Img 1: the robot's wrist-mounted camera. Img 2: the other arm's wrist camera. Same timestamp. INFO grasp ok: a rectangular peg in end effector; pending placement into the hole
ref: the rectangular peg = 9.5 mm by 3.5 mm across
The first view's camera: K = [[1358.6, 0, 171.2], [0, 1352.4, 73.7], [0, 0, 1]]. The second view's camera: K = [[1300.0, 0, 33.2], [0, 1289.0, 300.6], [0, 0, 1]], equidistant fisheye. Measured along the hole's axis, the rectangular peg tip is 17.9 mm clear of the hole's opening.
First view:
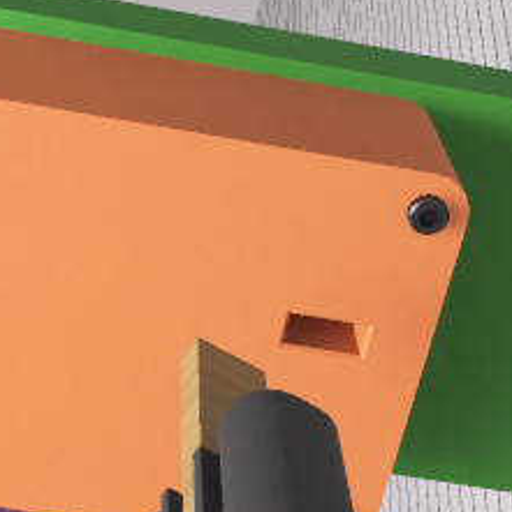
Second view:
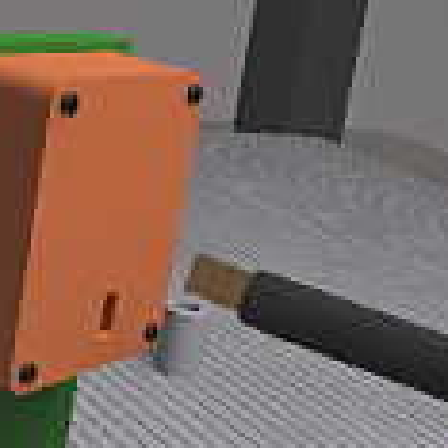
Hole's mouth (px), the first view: (326, 336)
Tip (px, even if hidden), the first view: (223, 360)
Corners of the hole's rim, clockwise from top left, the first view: (290, 314), (369, 327), (361, 357), (282, 345)
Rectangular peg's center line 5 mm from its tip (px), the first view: (224, 387)
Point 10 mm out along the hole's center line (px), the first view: (335, 379)
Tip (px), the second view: (192, 272)
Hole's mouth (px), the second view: (108, 315)
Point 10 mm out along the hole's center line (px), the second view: (142, 328)
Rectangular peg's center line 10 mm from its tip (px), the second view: (227, 285)
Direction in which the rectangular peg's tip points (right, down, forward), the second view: [-0.73, -0.32, 0.61]
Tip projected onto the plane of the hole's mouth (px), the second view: (131, 251)
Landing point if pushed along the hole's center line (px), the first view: (217, 284)

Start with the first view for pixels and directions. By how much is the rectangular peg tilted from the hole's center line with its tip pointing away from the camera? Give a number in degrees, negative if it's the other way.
-3.1

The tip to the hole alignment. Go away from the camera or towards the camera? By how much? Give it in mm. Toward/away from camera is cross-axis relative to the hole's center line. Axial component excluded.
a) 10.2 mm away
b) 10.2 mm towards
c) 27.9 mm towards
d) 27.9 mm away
a

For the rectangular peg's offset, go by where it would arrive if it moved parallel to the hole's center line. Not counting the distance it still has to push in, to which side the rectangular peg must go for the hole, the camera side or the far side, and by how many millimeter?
To the far side, 10.2 mm.

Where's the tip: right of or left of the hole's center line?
Left

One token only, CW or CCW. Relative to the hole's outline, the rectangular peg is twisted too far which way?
CW

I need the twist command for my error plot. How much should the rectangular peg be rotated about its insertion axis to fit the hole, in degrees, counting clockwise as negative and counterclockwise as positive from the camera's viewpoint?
21.4°
